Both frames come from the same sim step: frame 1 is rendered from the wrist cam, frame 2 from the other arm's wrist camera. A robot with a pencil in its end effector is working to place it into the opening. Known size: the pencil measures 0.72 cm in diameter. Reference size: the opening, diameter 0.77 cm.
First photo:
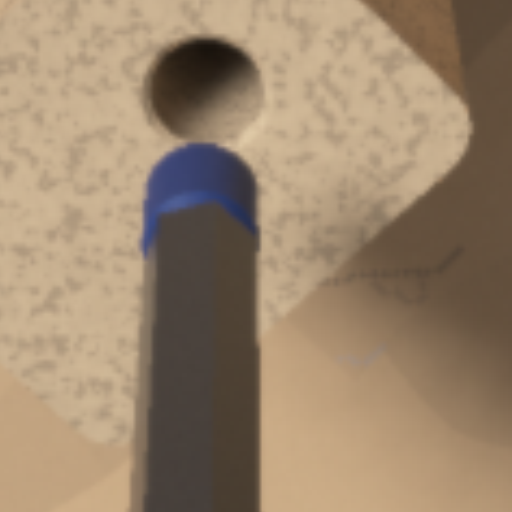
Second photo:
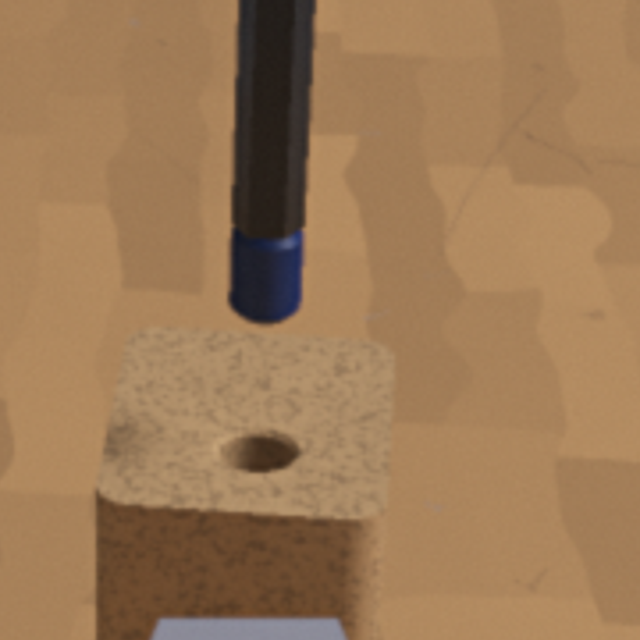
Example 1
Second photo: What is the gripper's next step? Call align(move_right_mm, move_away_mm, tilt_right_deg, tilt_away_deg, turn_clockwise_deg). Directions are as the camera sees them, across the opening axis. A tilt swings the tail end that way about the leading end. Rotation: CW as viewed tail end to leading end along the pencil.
align(-0.2, -0.1, 0, 0, 0)
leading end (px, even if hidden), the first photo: [201, 188]
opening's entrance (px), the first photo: [206, 95]
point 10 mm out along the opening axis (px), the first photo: [205, 153]
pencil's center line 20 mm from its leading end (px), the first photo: [198, 328]
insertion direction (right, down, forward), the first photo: [0.02, -0.48, 0.88]
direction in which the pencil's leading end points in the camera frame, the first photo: [0.02, -0.48, 0.88]
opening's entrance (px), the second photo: [256, 449]
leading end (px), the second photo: [264, 312]
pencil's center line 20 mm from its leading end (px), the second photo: [271, 124]
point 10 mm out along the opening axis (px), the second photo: [260, 363]
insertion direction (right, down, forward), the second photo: [-0.03, 0.83, 0.56]
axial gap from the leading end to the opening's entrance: 0.0157 m
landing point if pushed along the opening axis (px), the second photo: [258, 449]
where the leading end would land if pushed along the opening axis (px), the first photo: [204, 95]
